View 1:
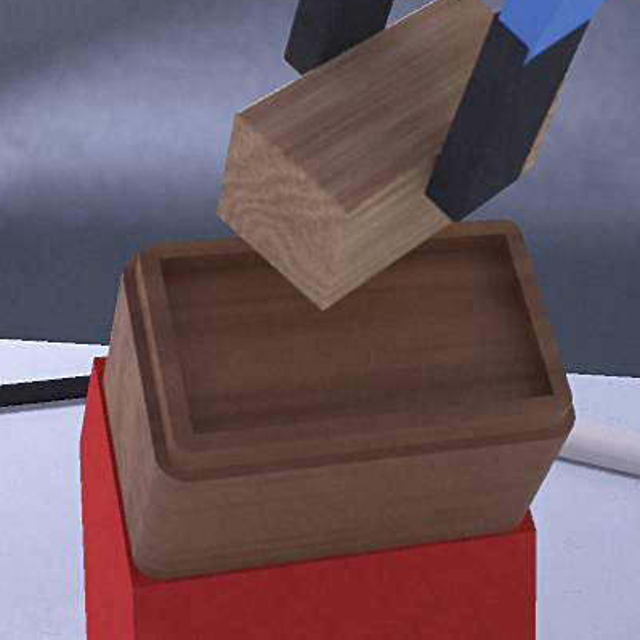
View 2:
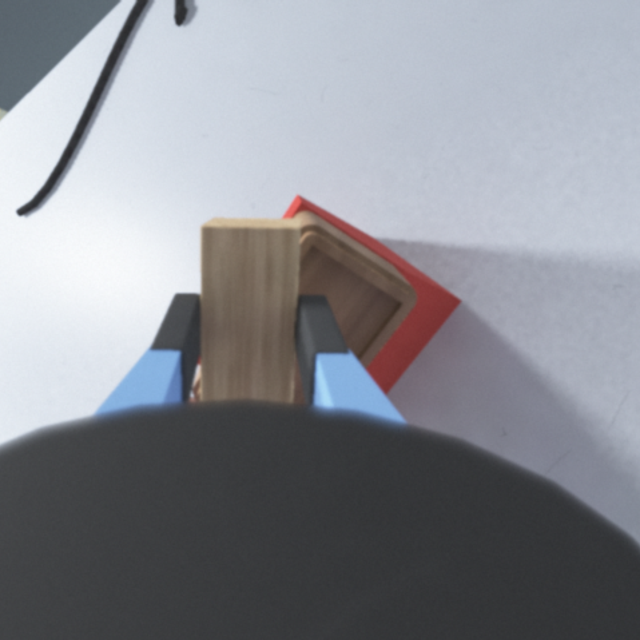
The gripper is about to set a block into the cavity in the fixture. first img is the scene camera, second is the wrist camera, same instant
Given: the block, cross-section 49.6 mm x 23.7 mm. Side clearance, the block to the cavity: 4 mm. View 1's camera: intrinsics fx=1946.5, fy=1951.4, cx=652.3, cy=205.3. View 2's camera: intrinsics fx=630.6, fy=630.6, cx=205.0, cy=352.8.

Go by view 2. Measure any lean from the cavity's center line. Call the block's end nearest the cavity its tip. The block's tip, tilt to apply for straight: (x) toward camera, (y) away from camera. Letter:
x
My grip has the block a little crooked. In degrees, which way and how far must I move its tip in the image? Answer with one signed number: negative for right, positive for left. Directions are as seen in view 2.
3°
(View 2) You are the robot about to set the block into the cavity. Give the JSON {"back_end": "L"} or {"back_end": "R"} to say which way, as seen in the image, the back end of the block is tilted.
{"back_end": "L"}
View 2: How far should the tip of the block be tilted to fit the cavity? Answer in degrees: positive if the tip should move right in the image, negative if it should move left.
-3°
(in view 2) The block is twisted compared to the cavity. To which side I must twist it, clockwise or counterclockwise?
Clockwise
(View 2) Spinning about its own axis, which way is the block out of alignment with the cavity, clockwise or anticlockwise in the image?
It's out anticlockwise.
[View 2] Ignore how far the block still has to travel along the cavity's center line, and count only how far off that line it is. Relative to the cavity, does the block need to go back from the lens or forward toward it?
Back from the lens, 17.4 mm.
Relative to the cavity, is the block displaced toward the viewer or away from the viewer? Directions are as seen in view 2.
Toward the viewer
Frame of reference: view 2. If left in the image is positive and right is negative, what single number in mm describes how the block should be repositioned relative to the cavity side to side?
-12.7 mm
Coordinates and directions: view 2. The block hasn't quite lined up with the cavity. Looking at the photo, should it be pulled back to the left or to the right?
It should be pulled back to the right.
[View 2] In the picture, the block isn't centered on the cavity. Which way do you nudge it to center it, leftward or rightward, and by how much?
Rightward, 12.7 mm
